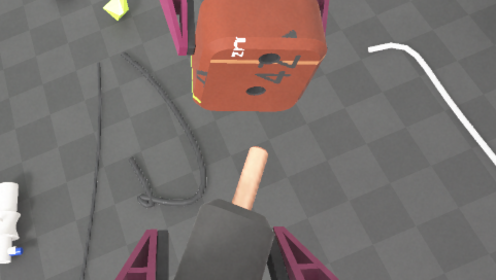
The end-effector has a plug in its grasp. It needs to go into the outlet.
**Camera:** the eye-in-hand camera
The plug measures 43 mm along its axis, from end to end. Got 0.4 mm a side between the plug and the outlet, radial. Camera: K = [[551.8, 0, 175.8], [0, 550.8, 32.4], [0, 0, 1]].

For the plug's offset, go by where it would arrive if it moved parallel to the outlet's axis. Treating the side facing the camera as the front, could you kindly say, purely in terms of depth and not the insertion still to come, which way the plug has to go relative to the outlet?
Toward the back

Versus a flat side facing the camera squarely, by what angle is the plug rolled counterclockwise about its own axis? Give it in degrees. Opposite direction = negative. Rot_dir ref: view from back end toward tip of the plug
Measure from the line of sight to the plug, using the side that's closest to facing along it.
0

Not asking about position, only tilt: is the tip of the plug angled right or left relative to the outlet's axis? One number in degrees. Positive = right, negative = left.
22

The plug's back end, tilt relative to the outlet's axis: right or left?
left

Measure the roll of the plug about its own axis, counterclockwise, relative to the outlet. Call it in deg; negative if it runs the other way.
4

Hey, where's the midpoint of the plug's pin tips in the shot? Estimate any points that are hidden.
(254, 163)

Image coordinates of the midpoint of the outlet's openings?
(262, 75)

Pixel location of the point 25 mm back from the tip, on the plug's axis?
(221, 266)

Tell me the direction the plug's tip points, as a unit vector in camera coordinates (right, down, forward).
[0.36, -0.79, 0.49]

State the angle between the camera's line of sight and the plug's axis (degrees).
70 degrees

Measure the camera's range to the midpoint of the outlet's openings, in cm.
15.9 cm

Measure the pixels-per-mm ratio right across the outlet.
3.6

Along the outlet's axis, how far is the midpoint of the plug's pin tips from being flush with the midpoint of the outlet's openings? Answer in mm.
28.8 mm

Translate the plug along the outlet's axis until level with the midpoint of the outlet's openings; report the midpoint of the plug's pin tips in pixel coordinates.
(244, 61)

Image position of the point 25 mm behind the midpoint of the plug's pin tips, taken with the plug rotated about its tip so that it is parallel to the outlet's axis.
(266, 274)

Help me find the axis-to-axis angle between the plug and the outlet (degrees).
23 degrees
